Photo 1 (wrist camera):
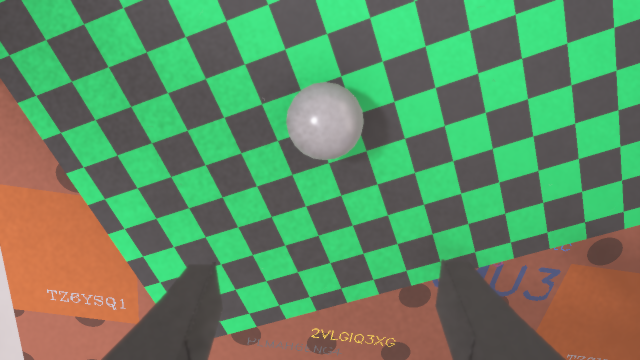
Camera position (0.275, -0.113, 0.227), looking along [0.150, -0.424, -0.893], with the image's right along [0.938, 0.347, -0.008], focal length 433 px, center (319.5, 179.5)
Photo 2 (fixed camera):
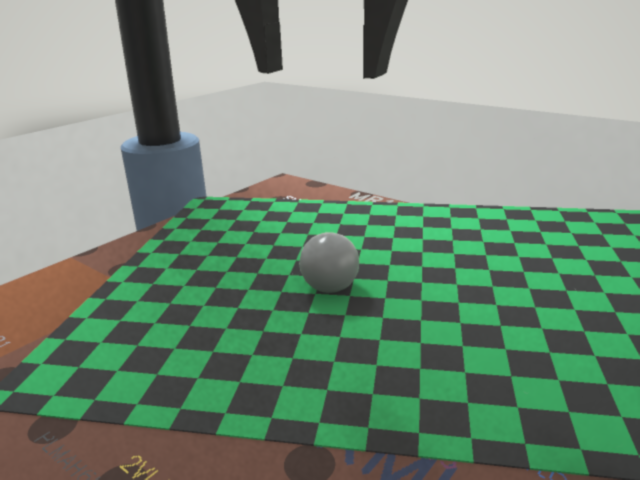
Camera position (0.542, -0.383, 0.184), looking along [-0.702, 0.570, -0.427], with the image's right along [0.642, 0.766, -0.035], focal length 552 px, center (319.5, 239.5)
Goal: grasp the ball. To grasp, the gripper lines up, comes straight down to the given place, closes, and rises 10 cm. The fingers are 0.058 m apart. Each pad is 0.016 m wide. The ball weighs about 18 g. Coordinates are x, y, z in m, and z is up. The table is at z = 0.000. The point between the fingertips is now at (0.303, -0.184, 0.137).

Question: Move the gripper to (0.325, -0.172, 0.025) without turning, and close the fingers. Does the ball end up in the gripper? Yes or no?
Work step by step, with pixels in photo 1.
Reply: Open fingertips: (317, 127) and (435, 125)
Their height above the table: 0.025 m
Way in: a finger hits the ball at (316, 134).
Answer: No

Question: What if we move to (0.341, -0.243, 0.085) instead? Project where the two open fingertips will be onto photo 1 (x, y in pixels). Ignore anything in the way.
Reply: (294, 328) and (425, 326)

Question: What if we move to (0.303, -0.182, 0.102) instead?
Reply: (243, 210) and (415, 207)

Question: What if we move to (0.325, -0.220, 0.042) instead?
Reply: (284, 224) and (399, 223)
